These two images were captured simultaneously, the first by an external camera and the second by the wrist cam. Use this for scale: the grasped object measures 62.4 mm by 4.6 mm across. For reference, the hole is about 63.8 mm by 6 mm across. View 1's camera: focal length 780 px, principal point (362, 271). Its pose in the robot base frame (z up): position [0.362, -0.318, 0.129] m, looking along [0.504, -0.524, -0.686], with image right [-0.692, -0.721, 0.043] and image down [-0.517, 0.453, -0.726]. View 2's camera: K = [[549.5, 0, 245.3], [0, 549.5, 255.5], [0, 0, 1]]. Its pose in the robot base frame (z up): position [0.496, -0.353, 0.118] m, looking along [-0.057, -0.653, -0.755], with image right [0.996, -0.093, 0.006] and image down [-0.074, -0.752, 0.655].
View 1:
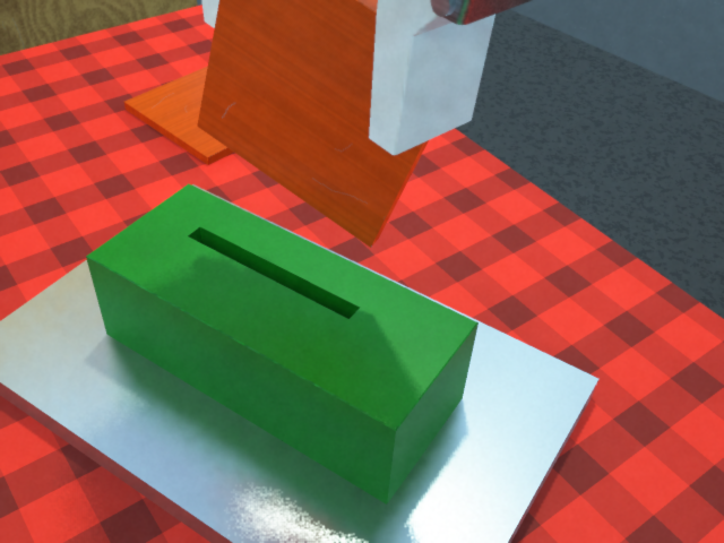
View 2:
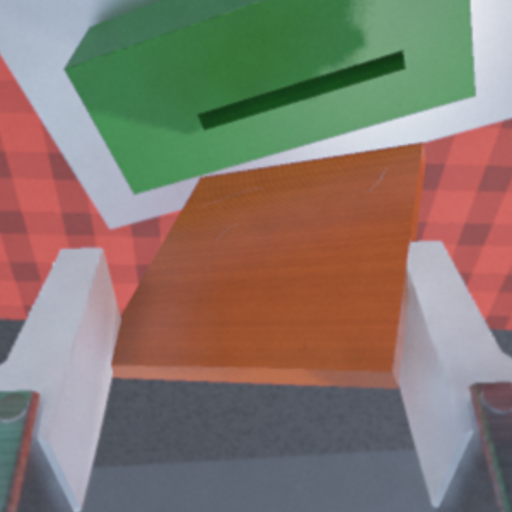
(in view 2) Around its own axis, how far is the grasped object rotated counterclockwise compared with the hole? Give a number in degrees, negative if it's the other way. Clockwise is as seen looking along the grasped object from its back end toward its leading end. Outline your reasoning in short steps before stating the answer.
Across its leading end, its midline runs from (203, 182) to (424, 149)
Matched to the hole, that would run from (201, 178) to (425, 154)
So it's rolled about 3° counterclockwise
=> +3
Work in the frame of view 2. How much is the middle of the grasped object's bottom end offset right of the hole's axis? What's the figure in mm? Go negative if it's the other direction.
-2.3
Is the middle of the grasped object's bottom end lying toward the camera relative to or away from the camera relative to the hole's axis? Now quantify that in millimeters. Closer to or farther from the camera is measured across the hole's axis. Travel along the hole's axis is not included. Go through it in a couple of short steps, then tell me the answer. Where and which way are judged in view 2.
View 2: leading end at (303, 167), hole at (298, 92)
View 1: leading end at (286, 182), hole at (270, 270)
Let g be the gap along the axis, d the offset away from view 2's camera, and s the offset to the right in view 2
s ≈ -2.3 mm
In view 2 it looks 19.2 mm out along the axis: 0.42 g + 0.91 d + 0.01 s = 19.2
In view 1 it looks 25.2 mm out along the axis: 0.73 g + 0.48 d + 0.49 s = 25.2
Solving: g = 31.8 mm, d = 6.4 mm
=> away, 6.4 mm
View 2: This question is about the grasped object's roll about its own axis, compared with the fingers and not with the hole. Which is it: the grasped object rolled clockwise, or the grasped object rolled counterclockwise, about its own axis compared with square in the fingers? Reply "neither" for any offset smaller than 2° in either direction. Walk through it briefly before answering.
Across its leading end, its midline runs from (203, 182) to (424, 149)
Square in the fingers, that would run from (193, 150) to (423, 186)
So it's rolled about 21° counterclockwise
=> counterclockwise
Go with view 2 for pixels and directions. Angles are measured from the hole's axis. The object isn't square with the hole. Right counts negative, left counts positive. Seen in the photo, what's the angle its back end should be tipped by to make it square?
-18°
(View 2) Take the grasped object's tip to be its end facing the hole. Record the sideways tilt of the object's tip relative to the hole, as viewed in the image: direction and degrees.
Right, 18°
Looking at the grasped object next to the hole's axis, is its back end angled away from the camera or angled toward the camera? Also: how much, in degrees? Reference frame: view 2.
away, 1°
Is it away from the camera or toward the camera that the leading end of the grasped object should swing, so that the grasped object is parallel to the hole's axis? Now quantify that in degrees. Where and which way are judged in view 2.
away, 1°
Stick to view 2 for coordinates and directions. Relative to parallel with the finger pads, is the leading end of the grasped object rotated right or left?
right
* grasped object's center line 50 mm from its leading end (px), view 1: (331, 46)
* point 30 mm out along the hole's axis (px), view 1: (266, 194)
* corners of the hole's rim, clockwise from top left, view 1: (187, 236), (200, 226), (360, 307), (349, 319)
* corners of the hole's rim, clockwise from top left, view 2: (196, 114), (403, 49), (406, 69), (203, 130)
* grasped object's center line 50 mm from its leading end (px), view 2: (251, 308)
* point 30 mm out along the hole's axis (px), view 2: (307, 141)
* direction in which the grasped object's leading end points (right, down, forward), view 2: [0.29, -0.69, 0.67]
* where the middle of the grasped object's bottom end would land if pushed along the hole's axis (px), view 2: (294, 112)
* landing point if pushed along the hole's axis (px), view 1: (289, 263)
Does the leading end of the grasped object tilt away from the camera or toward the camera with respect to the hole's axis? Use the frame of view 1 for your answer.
away
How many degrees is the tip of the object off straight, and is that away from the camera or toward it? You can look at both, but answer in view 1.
12°, away from the camera
